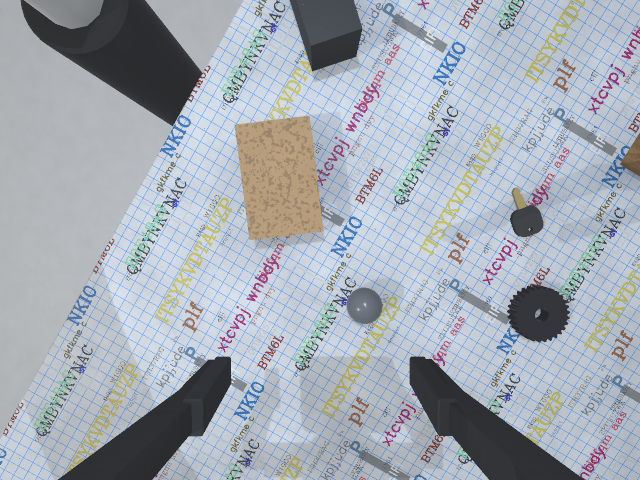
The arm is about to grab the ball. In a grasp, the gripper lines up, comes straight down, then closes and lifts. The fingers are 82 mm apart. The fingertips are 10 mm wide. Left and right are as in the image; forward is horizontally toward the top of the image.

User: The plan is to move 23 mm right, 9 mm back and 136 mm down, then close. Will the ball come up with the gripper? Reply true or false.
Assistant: true

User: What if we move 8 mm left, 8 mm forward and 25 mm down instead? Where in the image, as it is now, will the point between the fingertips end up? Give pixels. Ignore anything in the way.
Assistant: [305, 334]

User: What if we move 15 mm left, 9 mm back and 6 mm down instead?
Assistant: [288, 383]

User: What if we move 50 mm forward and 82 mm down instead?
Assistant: [320, 248]

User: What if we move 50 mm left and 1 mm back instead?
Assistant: [212, 373]
